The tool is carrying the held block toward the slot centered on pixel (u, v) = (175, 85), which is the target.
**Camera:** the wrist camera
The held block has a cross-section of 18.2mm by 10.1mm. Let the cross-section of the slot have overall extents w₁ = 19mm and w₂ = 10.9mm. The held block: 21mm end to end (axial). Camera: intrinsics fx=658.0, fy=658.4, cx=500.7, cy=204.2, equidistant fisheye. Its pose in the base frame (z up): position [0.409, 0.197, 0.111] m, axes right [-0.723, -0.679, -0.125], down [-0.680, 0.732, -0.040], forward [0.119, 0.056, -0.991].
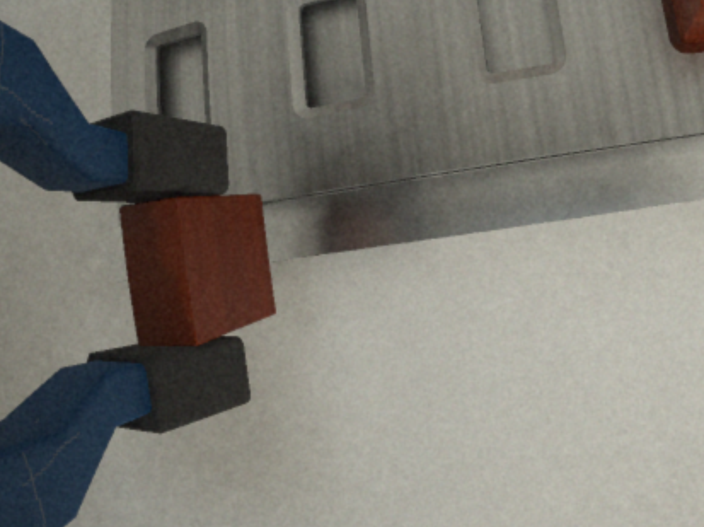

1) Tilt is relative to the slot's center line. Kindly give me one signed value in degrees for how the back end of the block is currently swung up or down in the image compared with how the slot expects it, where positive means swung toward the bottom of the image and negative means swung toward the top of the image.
+5°
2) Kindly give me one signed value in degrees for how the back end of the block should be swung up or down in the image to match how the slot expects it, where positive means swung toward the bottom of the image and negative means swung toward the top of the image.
-5°
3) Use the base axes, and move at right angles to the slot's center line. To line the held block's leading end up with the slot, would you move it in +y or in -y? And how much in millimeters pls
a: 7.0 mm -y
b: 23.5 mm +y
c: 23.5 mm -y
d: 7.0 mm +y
a
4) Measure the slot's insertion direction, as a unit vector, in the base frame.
[0.00, 0.00, -1.00]
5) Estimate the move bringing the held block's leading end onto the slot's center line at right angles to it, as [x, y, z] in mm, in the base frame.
[36.7, -7.0, 0.0]
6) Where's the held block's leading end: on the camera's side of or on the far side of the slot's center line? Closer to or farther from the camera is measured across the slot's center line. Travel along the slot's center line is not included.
Camera's side
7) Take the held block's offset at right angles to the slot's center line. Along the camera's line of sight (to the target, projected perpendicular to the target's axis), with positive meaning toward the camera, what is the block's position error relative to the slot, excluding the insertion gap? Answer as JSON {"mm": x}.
{"mm": 27.0}
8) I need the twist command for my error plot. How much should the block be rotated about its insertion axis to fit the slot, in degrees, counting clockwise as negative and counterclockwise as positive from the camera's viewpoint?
2°
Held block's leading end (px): [240, 256]
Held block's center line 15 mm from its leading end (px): [183, 269]
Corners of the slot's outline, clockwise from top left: [152, 44], [198, 30], [202, 130], [155, 141]
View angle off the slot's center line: 38 degrees
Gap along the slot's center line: 11.5 mm
